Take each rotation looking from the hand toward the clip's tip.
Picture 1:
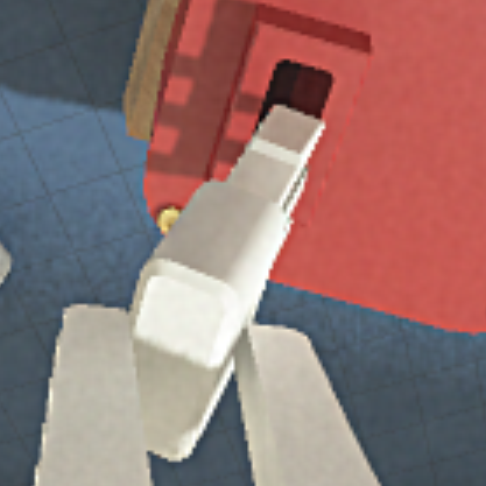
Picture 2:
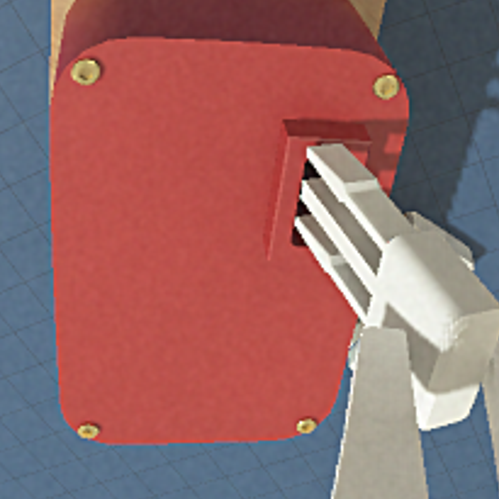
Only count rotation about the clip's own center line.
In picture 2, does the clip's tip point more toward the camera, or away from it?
away
